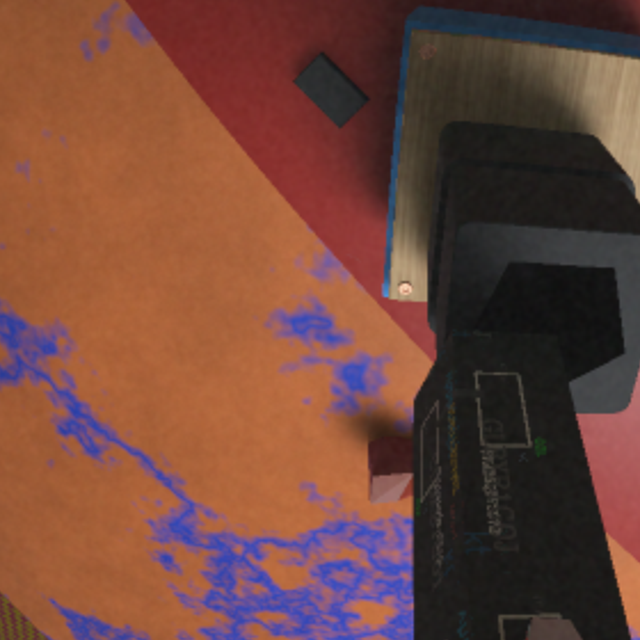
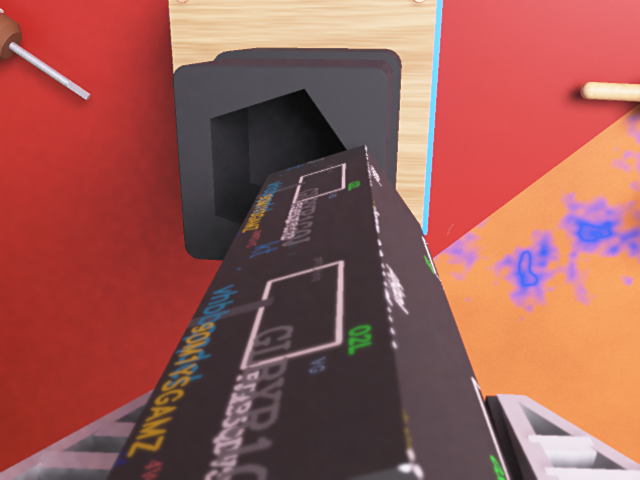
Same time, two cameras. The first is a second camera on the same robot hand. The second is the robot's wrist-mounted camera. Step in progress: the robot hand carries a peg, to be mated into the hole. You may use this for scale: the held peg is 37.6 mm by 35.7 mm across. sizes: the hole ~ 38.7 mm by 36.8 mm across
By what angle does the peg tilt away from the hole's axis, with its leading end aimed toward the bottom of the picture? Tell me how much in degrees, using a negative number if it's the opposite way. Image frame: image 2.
0
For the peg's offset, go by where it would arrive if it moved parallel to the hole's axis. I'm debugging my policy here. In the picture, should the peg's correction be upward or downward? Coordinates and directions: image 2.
Upward
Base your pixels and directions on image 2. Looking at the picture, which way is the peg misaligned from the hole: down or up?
Down
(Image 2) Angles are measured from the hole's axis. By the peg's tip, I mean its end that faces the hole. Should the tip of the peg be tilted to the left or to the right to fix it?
The tip should be tilted to the right.
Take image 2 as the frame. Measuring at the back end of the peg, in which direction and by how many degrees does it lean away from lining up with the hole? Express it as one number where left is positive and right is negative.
-6°
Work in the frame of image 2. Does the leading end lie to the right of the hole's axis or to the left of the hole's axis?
right
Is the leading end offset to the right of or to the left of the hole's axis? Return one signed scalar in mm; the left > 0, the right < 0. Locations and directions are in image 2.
-14.5
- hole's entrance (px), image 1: (551, 328)
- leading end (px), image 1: (495, 385)
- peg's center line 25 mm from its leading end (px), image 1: (505, 466)
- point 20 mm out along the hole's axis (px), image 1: (567, 379)
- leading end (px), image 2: (336, 222)
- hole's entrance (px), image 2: (278, 170)
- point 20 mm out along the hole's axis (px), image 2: (259, 191)
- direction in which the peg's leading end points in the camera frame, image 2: [0.04, -0.33, 0.94]
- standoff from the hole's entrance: 3.2 mm
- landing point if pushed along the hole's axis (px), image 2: (338, 218)
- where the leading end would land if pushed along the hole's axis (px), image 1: (494, 377)
